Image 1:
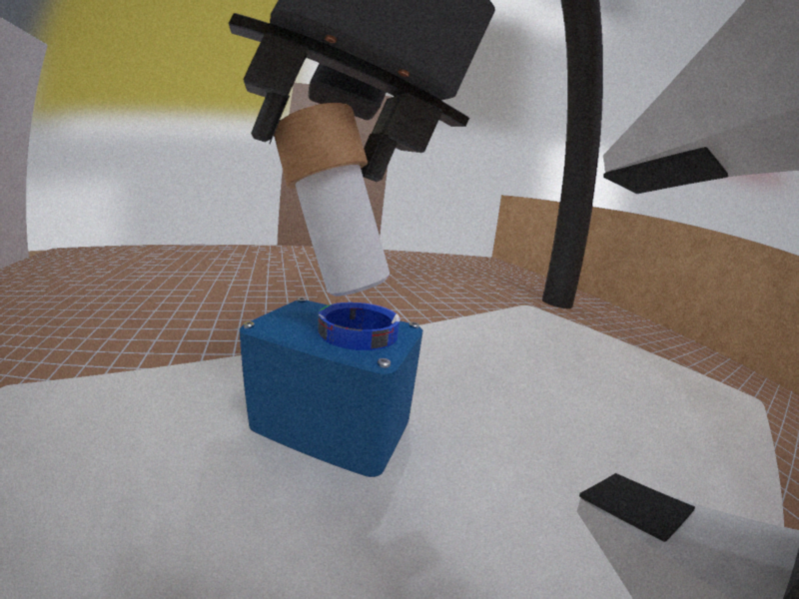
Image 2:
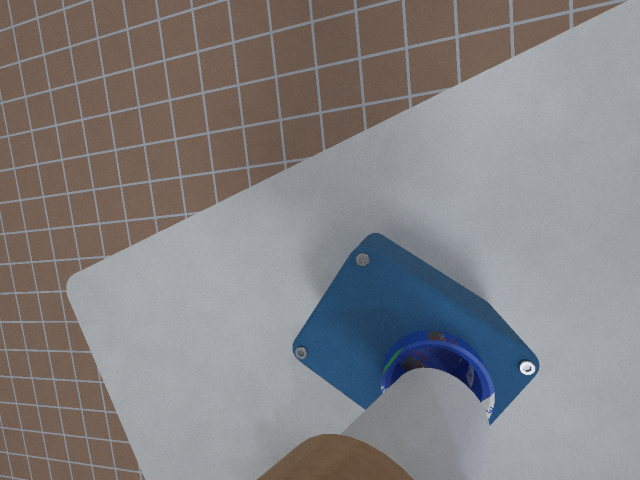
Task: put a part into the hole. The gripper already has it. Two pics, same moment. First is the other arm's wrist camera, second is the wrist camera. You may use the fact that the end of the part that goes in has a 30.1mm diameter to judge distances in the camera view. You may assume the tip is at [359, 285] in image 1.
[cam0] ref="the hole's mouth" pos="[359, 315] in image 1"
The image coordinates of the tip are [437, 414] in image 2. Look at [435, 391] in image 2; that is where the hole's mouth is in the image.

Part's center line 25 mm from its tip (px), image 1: [344, 233]
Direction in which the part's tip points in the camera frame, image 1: [0.26, 0.93, 0.25]
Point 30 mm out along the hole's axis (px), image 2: [448, 457]
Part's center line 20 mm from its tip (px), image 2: [417, 448]
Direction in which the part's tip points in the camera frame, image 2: [0.57, 0.02, 0.82]
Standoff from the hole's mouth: 14.0 mm
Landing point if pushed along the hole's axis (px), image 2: [432, 389]
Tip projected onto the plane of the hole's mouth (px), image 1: [357, 314]
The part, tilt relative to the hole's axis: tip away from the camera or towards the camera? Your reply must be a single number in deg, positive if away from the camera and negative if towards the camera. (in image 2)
12
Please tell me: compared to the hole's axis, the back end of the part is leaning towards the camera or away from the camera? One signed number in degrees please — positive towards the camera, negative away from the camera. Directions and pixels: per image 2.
12
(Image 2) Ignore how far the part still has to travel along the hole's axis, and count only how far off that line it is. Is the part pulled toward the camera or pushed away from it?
pulled
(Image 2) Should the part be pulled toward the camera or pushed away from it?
pushed
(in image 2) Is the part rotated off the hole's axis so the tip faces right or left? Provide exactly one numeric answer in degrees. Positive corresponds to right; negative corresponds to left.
19
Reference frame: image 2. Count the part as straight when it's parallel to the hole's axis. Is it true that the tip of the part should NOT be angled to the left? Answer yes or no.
no
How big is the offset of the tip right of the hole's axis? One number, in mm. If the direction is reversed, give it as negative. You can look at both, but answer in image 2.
-0.7
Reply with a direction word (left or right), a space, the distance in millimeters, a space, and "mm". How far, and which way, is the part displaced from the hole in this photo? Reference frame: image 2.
left 0.7 mm
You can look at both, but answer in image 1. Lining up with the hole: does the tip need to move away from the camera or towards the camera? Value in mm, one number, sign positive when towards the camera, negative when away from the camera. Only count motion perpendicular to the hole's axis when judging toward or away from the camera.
0.7
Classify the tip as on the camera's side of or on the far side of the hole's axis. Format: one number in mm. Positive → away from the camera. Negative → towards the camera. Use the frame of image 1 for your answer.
0.7
